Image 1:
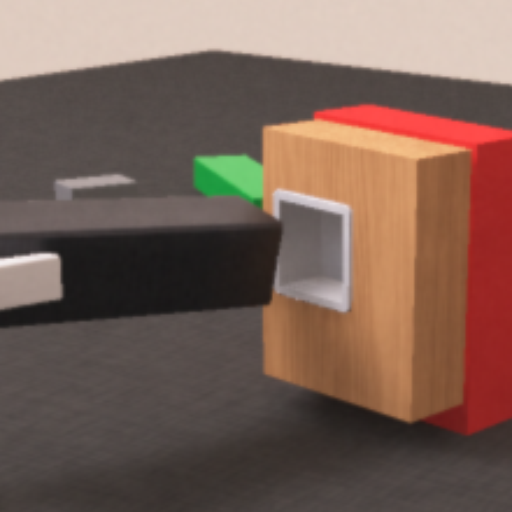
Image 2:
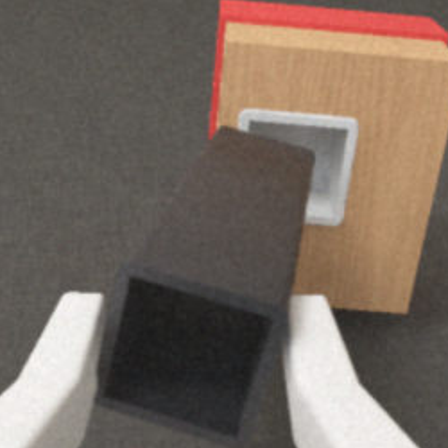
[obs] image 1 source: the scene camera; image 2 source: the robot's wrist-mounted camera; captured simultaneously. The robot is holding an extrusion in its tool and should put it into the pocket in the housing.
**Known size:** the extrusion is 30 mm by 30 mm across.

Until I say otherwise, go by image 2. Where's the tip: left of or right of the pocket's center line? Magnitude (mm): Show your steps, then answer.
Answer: Tip at (254, 184), pocket at (292, 170)
Gap along the axis ≈ 14.5 mm
Pushed straight in, it lands at (253, 165)
Its miss has a component of 38.3 px left
Scale that way ≈ 3.18 px/mm
Offset = 38.3 / 3.18 = 12.0 mm
So: 12.0 mm left
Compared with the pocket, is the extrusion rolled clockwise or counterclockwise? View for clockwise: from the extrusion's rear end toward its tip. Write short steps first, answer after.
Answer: Across its tip, its midline runs from (206, 170) to (303, 198)
Matched to the pocket, that would run from (205, 177) to (304, 191)
So it's rolled about 8° clockwise
So: clockwise
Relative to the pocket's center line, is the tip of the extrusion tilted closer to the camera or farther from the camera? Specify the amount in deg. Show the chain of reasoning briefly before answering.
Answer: Tip at (254, 184)
50 mm back along its center line: (229, 248)
If it were straight, that would be at (261, 269)
The difference has a component of 23.2 px closer to the camera
At about 3.69 px/mm, that's 23.2 / 3.69 = 6.3 mm
Its rear end leans asin(6.3 / 50) = 7° that way, so its tip points farther from the camera
So: 7° farther
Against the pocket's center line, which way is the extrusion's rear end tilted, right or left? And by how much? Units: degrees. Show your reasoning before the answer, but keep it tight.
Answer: Tip at (254, 184)
50 mm back along its center line: (229, 248)
If it were straight, that would be at (261, 269)
The difference has a component of 28.5 px left
At about 4.22 px/mm, that's 28.5 / 4.22 = 6.8 mm
Its rear end leans asin(6.8 / 50) = 8° that way, so its tip points right
So: 8° left
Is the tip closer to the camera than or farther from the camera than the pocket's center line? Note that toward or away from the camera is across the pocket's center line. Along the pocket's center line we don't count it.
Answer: closer
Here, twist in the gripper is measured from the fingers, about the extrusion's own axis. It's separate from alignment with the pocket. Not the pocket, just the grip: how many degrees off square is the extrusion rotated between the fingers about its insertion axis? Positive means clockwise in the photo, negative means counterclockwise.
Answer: 13°
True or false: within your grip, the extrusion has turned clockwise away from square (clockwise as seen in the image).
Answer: True
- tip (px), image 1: (252, 250)
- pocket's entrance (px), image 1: (310, 251)
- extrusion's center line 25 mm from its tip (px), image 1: (187, 253)
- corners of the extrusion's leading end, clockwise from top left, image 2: (218, 123), (317, 151), (289, 243), (195, 215)
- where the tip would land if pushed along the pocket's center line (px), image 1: (284, 243)
